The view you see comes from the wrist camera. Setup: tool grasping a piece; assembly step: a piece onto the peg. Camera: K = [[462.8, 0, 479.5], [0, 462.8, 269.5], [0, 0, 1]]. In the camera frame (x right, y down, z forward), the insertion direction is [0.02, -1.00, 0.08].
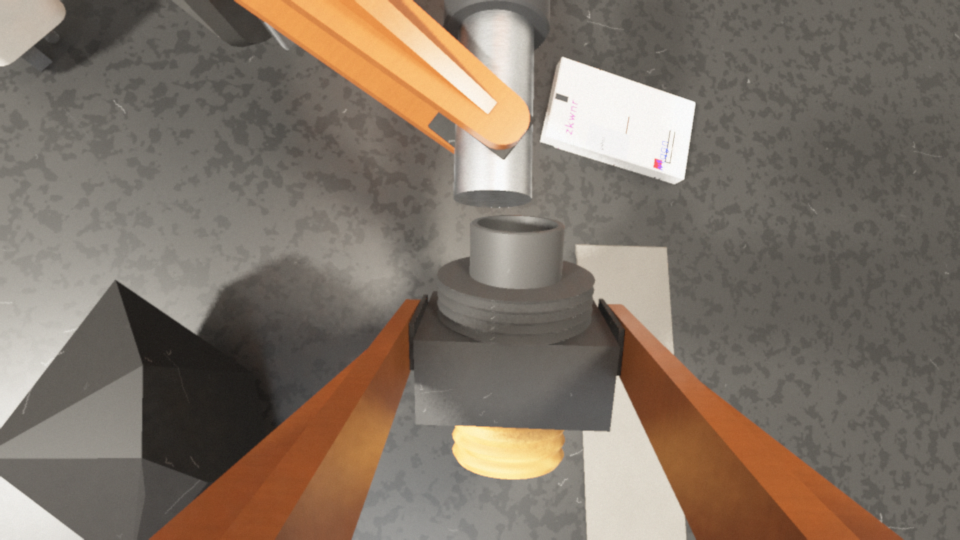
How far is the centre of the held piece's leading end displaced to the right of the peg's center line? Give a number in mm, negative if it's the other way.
6.0
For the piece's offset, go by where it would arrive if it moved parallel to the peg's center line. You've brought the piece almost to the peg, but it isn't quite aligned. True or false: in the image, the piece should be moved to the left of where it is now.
True
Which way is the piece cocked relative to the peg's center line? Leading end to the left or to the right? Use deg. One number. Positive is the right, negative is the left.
1
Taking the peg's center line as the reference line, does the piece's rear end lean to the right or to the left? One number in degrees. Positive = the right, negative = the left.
-1
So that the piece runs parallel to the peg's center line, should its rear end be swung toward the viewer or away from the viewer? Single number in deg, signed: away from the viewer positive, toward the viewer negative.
-22
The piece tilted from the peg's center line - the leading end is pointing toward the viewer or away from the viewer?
toward
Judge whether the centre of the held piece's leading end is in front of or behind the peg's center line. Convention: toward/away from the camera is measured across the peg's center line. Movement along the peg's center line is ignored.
behind
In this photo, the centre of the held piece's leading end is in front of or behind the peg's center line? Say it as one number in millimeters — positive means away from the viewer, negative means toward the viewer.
2.6
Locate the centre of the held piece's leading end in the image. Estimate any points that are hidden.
[517, 223]
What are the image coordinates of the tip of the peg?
[492, 199]
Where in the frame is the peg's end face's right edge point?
[531, 199]
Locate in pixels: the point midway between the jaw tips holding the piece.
[512, 316]
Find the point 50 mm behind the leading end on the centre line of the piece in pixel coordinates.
[509, 406]
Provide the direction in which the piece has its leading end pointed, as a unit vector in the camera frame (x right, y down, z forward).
[0.02, -0.96, -0.29]
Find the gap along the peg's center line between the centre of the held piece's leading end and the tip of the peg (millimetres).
5.1 mm
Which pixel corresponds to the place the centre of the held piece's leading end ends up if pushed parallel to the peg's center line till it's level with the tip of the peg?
[517, 202]
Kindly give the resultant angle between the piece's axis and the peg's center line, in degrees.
22°
